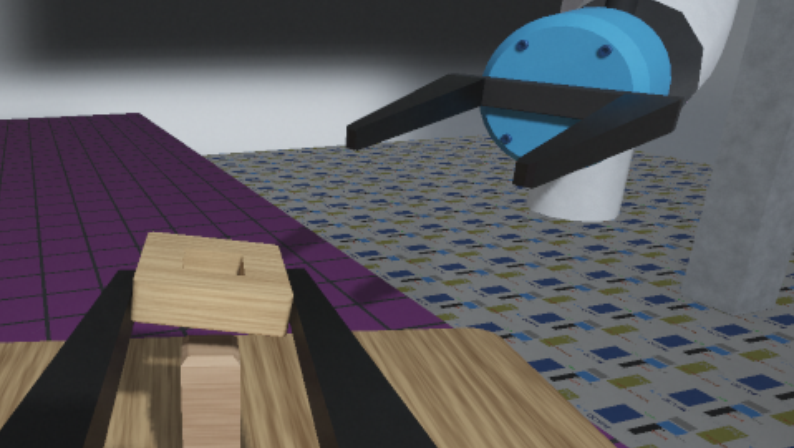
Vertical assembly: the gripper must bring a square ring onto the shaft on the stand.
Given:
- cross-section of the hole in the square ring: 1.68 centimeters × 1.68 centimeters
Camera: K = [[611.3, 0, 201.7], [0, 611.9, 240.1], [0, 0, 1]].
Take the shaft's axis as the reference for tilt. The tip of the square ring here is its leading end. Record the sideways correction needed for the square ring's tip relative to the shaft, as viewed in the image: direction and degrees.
Right, 7.0°
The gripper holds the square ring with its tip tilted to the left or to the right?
The tip is tilted to the left.
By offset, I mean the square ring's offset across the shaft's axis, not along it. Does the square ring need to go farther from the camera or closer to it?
Closer to the camera, by 4.5 mm.
